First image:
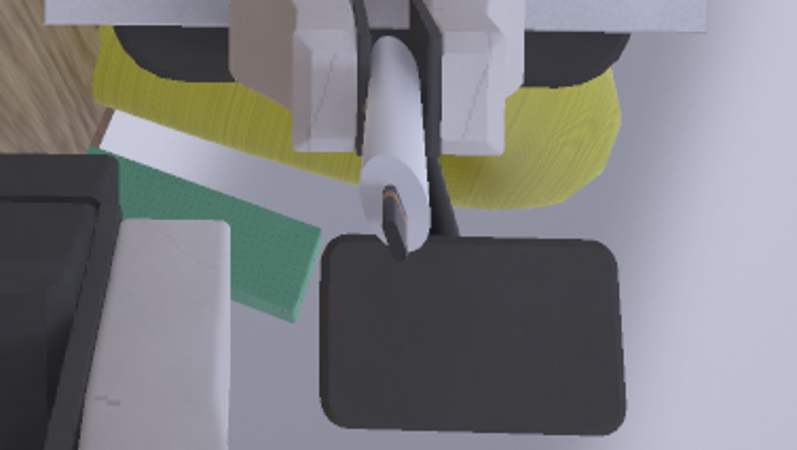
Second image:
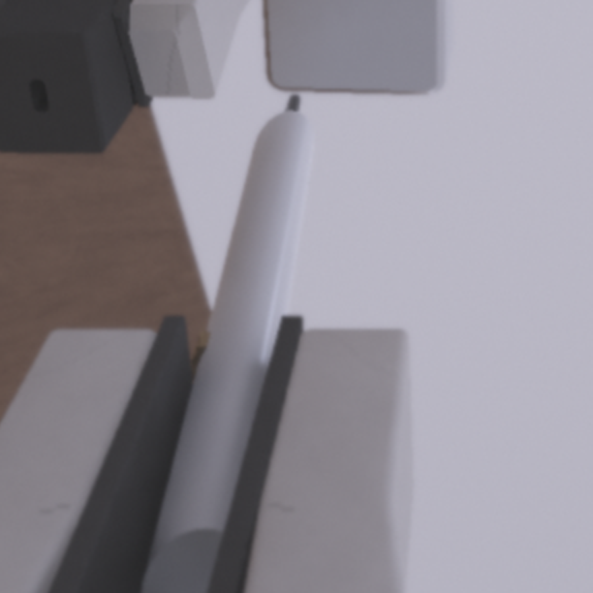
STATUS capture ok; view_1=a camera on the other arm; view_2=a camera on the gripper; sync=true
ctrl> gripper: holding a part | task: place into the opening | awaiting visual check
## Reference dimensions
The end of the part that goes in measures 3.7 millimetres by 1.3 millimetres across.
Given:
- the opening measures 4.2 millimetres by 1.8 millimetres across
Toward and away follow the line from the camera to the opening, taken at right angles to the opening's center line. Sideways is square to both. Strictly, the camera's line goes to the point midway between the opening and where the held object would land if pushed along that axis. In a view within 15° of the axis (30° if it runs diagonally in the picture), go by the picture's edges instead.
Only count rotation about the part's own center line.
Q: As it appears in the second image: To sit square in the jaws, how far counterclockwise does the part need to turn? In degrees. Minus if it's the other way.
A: 21

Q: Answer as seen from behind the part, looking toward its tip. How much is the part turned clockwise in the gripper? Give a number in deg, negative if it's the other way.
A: 21

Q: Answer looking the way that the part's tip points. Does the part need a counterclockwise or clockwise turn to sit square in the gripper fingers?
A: counterclockwise

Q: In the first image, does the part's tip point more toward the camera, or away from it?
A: toward
